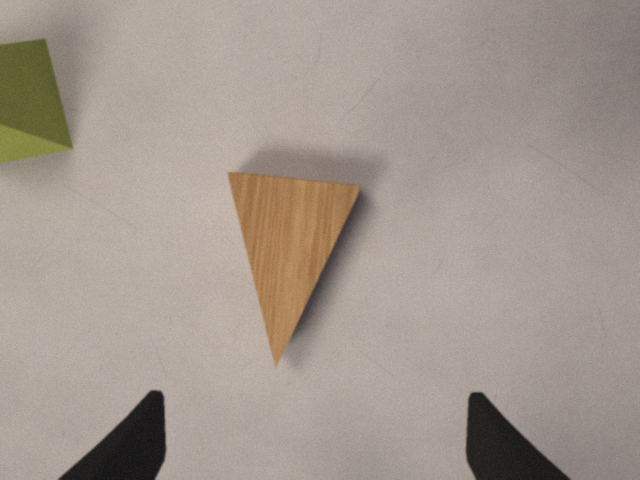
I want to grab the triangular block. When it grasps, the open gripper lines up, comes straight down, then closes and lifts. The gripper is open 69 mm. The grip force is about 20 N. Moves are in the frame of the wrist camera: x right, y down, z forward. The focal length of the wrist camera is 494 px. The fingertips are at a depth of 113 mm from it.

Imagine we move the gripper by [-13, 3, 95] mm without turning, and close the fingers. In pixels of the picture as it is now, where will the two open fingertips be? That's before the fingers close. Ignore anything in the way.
[205, 347] and [369, 348]

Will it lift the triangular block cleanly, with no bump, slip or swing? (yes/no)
yes
